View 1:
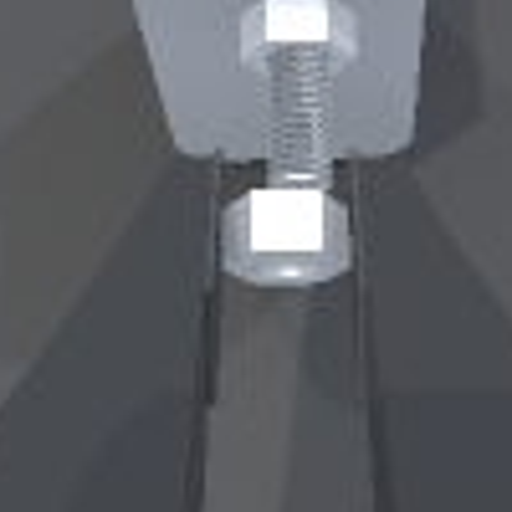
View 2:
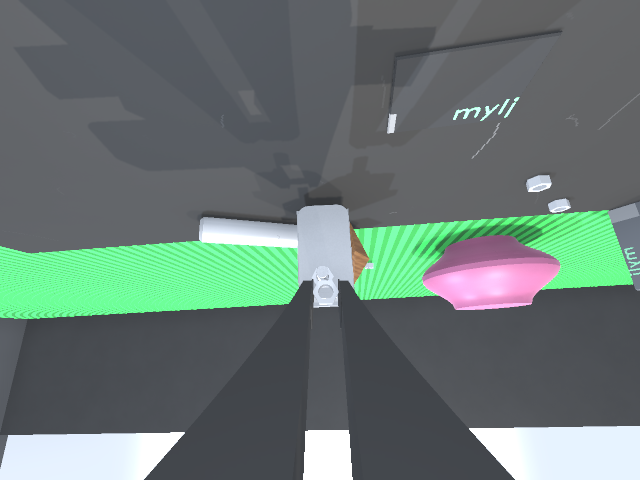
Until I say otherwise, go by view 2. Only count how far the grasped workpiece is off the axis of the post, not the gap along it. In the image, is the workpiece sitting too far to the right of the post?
Yes

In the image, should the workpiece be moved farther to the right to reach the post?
No

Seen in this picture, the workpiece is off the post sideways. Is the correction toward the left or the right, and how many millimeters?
Toward the left, 1.5 mm

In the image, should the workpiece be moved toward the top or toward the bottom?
Top

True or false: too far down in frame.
True
